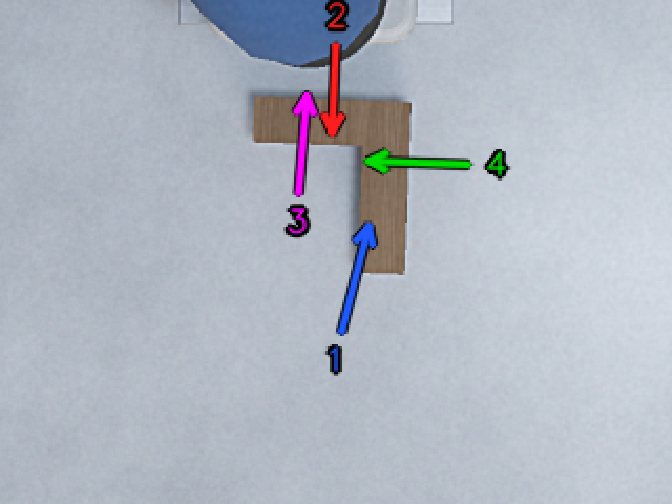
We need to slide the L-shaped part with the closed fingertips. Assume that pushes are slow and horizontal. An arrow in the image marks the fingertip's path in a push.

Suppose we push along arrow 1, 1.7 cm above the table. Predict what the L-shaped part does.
It slides, and turns counterclockwise by about 10° (seen from above).
